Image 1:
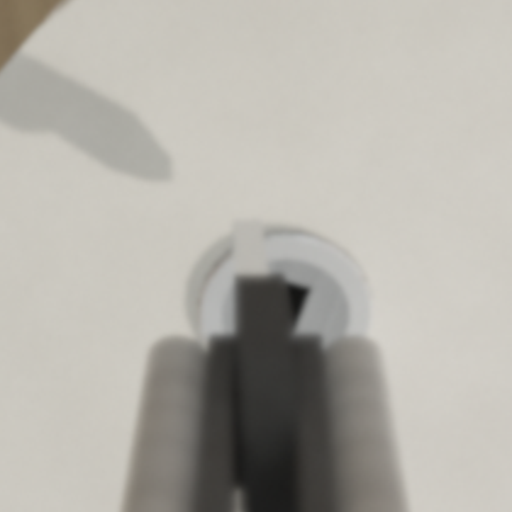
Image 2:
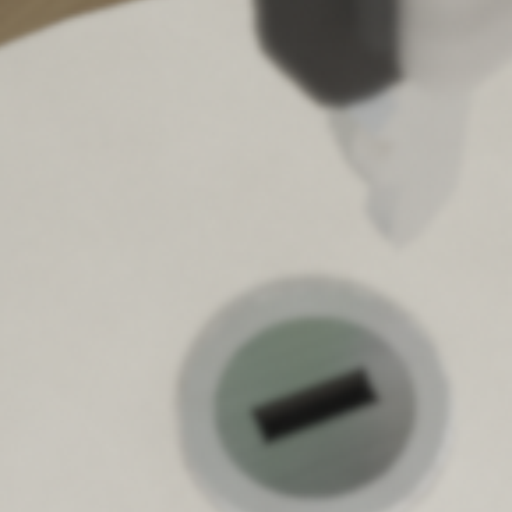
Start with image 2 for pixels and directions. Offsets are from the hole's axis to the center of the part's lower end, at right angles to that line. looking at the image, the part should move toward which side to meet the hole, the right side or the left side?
the left side
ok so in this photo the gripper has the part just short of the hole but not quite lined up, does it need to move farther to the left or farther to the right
farther to the left
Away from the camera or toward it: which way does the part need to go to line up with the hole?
toward
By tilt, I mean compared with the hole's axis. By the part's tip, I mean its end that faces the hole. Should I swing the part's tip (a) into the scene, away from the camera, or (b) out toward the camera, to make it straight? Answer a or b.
b
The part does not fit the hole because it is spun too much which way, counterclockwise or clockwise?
counterclockwise
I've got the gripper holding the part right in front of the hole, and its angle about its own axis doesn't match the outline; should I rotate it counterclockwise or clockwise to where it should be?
Rotate it 18° clockwise.
